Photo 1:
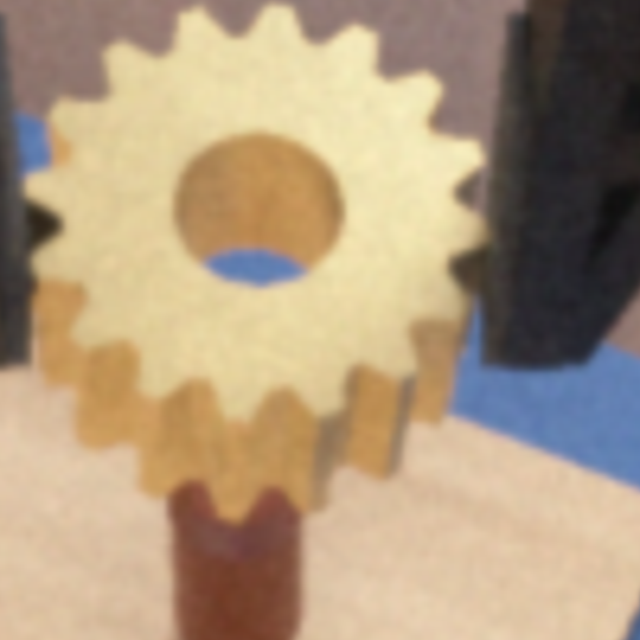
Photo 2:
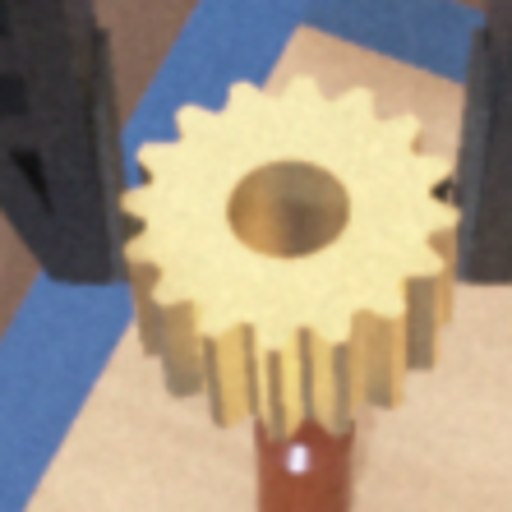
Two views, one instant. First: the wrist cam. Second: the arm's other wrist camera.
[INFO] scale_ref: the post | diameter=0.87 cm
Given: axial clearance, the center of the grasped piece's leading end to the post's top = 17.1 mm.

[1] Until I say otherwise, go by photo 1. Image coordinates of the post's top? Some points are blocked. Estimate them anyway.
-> (236,485)

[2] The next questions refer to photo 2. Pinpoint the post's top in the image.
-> (304,417)

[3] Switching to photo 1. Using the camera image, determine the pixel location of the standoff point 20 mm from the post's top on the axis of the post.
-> (234,298)

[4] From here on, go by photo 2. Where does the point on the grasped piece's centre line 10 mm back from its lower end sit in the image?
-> (289,222)

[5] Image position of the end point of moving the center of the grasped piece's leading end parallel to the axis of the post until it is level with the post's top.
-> (293,421)

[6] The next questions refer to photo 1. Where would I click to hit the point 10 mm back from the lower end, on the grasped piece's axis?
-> (257,224)

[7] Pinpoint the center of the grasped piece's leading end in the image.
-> (251,321)

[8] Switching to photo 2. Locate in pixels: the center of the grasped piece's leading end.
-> (294,307)

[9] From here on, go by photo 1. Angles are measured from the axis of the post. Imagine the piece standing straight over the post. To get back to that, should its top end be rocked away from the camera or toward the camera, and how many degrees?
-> Away from the camera, 4 degrees.

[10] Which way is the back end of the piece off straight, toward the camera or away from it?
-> Toward the camera, by 4°.

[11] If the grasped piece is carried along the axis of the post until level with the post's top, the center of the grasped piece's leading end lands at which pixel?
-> (251,479)
